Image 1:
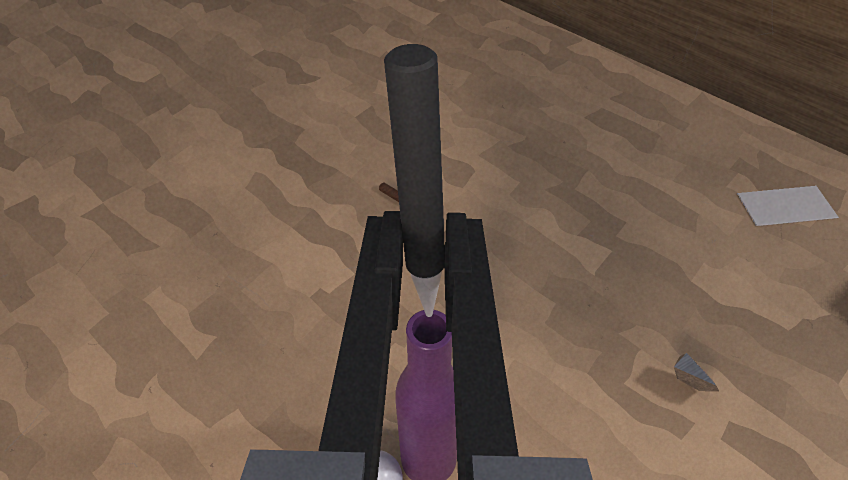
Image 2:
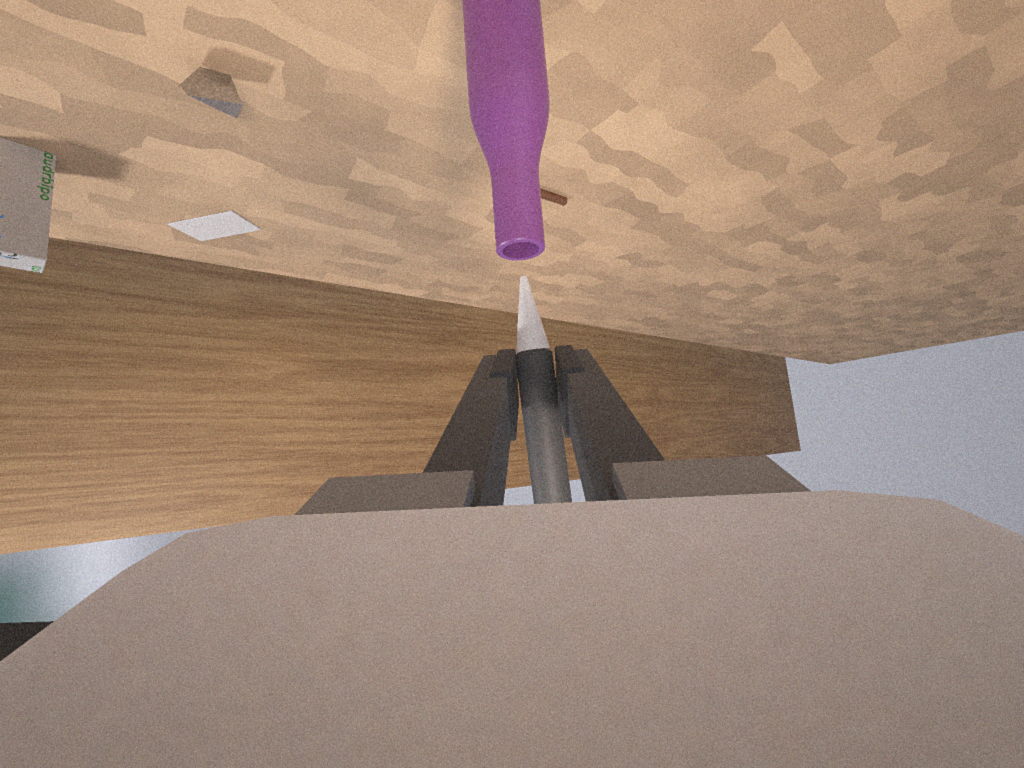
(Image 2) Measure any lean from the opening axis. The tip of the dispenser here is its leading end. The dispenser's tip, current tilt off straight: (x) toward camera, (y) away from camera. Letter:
x

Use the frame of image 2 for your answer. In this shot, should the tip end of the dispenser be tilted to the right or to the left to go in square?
It should be tilted to the right.
